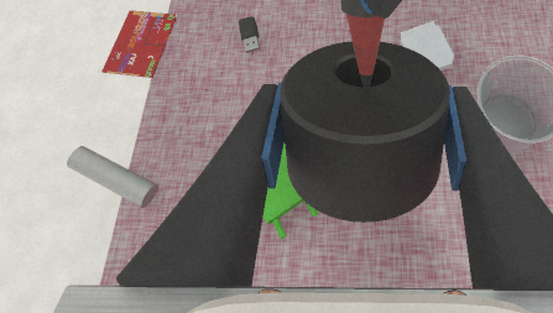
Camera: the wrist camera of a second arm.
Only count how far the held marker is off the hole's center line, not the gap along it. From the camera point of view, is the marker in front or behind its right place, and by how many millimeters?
In front, 13 mm
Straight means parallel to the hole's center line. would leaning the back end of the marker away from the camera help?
no
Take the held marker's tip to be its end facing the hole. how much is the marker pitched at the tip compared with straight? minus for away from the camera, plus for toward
+3°
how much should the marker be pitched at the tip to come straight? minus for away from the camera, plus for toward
-3°
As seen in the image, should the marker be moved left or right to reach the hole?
Left
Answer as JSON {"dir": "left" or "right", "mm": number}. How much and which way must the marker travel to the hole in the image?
{"dir": "left", "mm": 1}
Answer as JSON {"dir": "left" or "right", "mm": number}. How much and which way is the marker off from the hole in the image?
{"dir": "right", "mm": 1}
